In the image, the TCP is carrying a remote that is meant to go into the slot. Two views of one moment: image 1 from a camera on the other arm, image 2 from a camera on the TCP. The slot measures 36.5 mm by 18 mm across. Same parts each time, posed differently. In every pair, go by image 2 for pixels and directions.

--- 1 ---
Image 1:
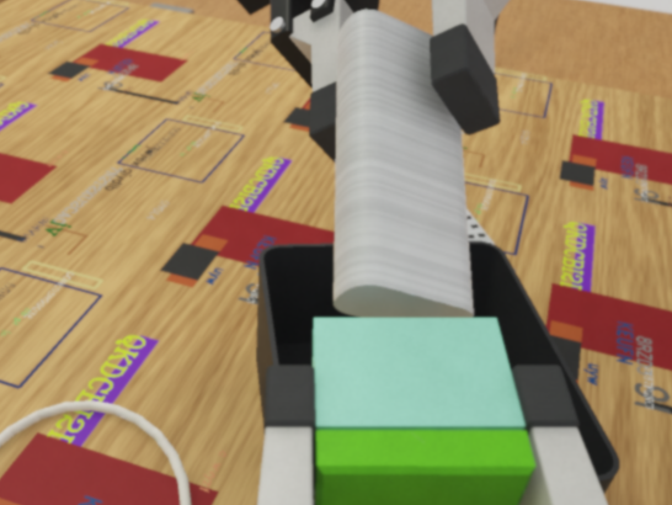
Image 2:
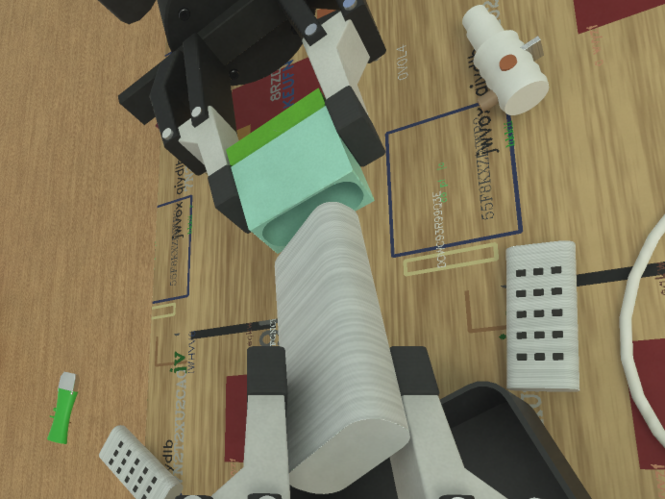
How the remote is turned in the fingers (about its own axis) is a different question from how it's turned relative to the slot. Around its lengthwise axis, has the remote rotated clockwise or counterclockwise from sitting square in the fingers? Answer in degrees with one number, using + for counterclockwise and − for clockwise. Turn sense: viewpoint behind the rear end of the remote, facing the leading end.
-29
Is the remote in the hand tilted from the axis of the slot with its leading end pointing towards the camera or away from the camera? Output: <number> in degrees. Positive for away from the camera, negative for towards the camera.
19
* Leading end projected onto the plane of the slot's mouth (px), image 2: (305, 217)
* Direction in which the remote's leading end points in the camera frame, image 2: [0.02, -0.72, 0.69]

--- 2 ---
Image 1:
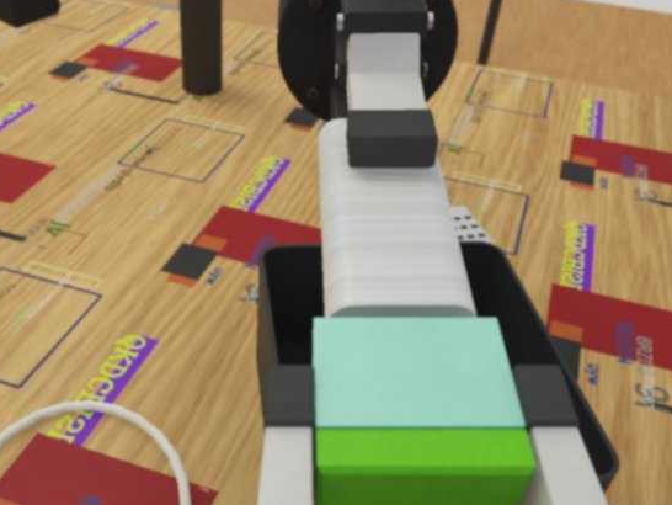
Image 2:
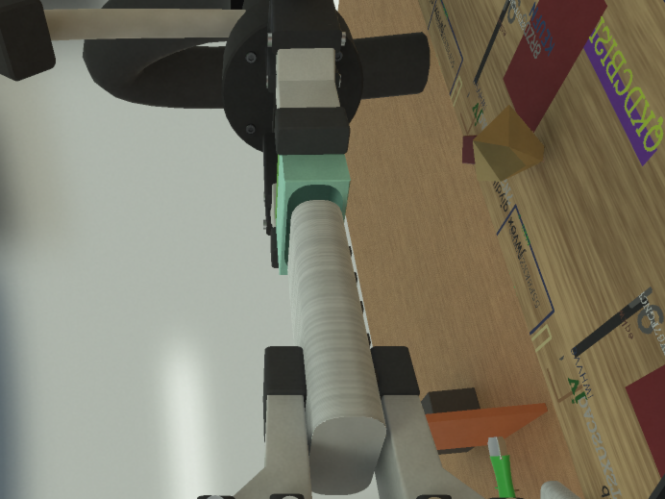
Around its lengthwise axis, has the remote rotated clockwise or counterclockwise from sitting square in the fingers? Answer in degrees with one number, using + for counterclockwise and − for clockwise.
0
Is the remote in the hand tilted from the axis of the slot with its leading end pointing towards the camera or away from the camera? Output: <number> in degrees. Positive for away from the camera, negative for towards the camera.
0
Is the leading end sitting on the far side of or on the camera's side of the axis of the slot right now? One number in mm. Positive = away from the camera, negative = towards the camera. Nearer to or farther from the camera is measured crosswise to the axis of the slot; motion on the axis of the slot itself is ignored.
1
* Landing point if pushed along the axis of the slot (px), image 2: (311, 233)
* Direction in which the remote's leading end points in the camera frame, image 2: [0.02, -0.72, 0.69]

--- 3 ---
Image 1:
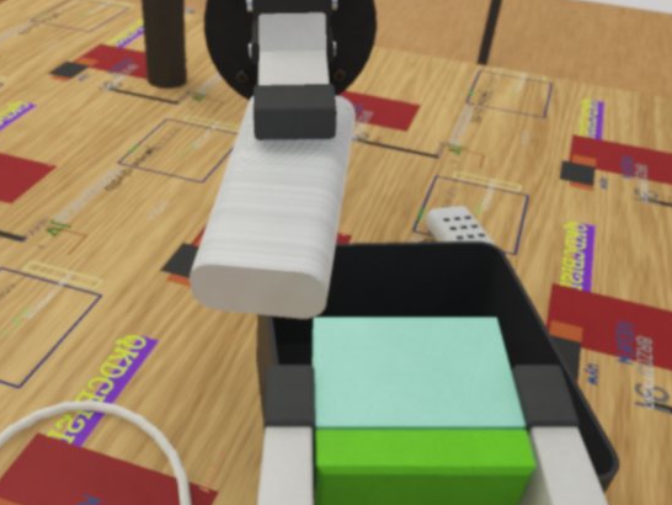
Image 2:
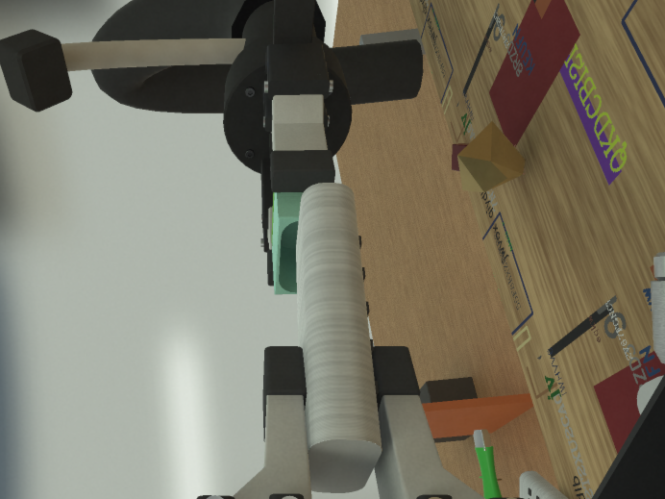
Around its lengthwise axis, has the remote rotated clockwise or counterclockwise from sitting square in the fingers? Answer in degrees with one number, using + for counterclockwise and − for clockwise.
0
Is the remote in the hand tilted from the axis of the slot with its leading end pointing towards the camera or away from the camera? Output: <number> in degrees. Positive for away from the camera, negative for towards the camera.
-7
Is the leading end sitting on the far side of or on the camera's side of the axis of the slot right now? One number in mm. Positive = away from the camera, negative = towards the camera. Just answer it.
-32
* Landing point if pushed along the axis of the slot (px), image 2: (317, 185)
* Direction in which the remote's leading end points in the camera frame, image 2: [0.05, -0.82, 0.56]

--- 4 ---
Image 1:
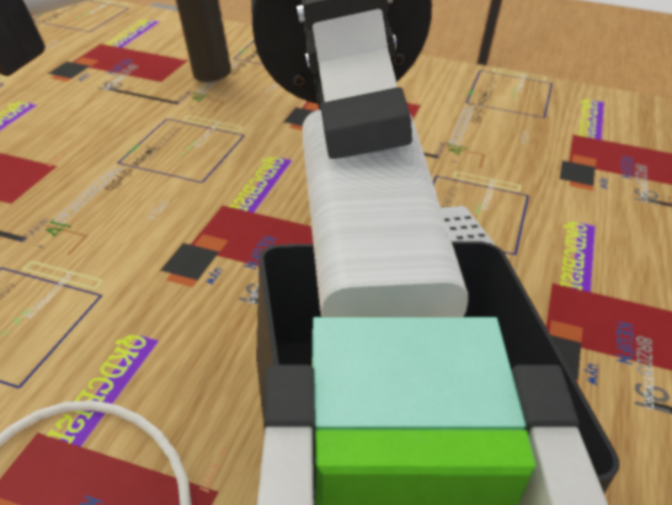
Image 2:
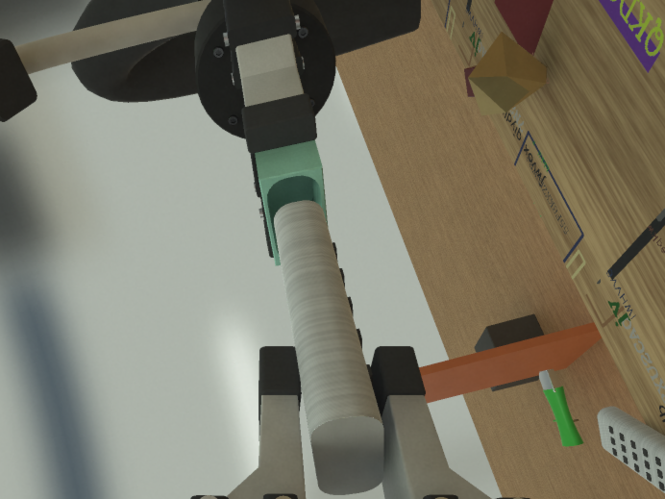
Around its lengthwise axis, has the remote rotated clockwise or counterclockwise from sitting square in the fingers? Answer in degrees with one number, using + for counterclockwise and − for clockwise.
10
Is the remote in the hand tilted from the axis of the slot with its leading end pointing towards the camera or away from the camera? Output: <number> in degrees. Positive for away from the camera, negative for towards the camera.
3
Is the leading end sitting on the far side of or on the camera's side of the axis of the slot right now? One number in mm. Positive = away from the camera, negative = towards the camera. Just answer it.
0
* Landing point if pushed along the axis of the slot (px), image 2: (297, 220)
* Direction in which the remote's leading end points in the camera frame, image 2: [-0.04, -0.72, 0.69]
